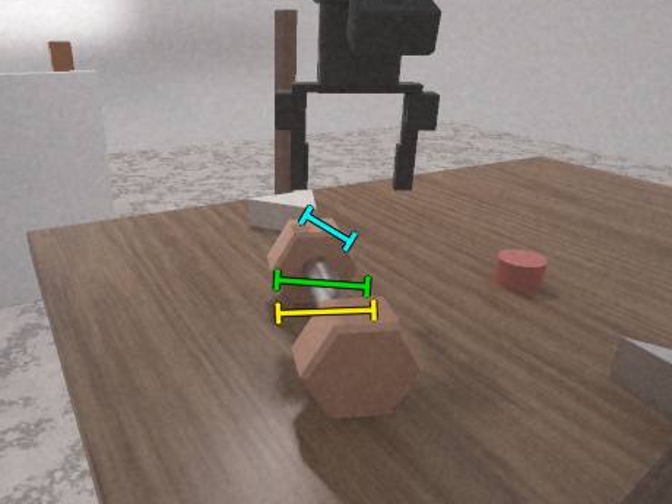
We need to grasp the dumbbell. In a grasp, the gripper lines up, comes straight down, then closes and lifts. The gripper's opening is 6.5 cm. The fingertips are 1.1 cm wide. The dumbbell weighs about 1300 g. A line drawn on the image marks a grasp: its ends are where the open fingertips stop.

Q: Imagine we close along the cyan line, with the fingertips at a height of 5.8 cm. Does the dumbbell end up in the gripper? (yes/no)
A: no
